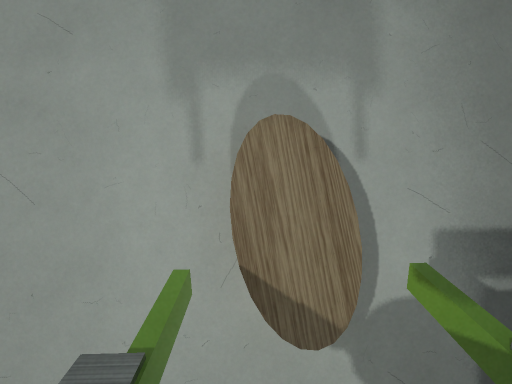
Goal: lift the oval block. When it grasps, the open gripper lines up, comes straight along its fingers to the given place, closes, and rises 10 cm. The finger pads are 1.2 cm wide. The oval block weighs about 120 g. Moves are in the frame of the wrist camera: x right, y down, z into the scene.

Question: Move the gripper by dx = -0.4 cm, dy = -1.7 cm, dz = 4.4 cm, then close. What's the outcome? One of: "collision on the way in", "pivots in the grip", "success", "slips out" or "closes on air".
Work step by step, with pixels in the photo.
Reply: Open fingertips: (202, 228) and (359, 223)
Their height above the table: 1.2 cm
Way in: clear.
The fingers overlap it by 2.0 cm from their tips.
Width at the pads: 6.9 cm
Once gripped, the pads press on it head-on.
Weight: about 120 g
Center of mass: (291, 226)
The pads can hold that.
Answer: success
